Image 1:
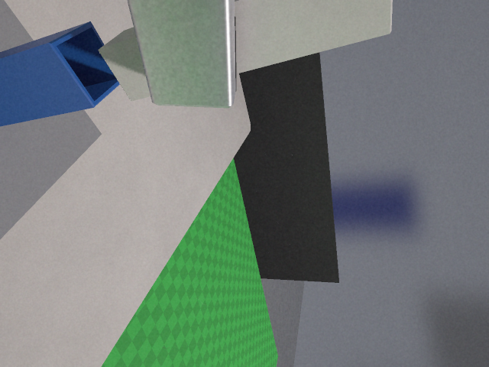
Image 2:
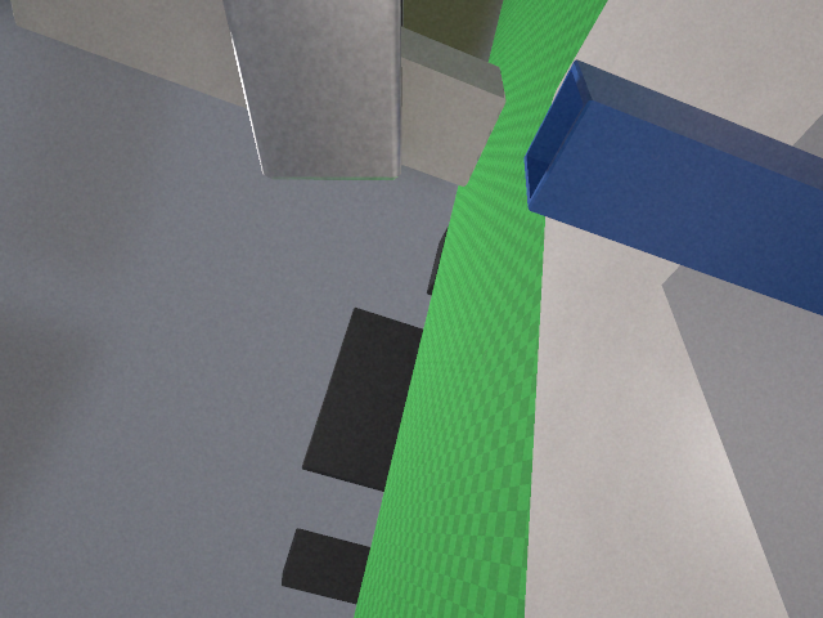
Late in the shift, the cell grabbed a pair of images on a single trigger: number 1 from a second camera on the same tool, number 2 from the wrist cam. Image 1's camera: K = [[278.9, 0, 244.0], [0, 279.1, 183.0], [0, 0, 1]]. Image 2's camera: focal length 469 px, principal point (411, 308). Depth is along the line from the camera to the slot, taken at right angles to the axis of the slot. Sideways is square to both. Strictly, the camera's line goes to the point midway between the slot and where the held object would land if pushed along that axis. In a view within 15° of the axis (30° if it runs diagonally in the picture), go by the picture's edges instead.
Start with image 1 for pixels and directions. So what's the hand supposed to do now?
Tilt the held block's rear end 2° down in the image and 3° towards the camera, pivoting on its tip. Shift the held block 2.8 mm up in the image and 0.7 mm towards the camera. Then slide it straight in.
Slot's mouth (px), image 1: (93, 64)
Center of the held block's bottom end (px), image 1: (126, 66)
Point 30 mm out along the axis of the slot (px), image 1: (176, 41)
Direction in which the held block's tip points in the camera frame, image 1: [-0.94, 0.12, 0.32]
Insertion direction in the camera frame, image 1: [-0.94, 0.06, 0.34]
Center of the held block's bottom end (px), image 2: (483, 127)
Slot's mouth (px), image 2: (550, 133)
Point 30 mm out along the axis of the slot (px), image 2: (381, 69)
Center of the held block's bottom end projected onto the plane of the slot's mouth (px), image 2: (542, 149)
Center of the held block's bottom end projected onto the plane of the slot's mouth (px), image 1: (98, 73)

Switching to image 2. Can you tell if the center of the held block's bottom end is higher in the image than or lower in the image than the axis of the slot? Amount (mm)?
2.8 mm lower
